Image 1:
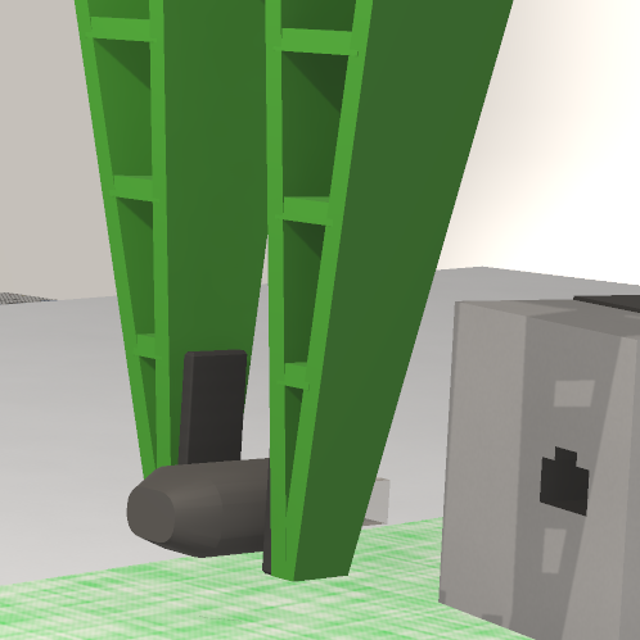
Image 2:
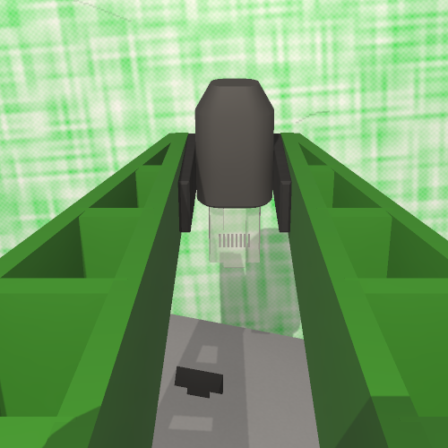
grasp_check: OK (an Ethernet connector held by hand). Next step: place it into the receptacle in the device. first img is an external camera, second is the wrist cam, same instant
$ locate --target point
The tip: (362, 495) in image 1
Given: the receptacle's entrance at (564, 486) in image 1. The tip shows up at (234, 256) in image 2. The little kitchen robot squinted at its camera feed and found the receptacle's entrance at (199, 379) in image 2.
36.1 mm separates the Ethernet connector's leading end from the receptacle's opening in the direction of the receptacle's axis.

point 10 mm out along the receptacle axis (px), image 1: (510, 489)
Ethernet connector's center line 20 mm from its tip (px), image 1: (264, 504)
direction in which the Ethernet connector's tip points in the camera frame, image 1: [0.79, -0.01, 0.62]
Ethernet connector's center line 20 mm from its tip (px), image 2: (234, 177)
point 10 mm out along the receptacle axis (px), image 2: (207, 347)
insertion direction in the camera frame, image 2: [-0.22, 0.93, 0.29]
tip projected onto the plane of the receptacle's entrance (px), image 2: (203, 380)
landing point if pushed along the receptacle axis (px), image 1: (560, 485)
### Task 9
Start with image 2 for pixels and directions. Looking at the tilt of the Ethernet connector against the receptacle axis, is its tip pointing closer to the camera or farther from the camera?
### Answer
farther
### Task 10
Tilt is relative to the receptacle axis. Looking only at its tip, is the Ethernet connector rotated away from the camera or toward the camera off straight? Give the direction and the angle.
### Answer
Away from the camera, 2°
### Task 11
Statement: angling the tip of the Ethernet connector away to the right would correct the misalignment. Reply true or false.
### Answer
false
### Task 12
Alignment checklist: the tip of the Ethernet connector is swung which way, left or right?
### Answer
right
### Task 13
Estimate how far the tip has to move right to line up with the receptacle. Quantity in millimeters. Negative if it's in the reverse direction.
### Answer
-1.0
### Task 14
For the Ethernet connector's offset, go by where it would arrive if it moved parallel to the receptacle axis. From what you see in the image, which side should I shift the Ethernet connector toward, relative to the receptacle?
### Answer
The left
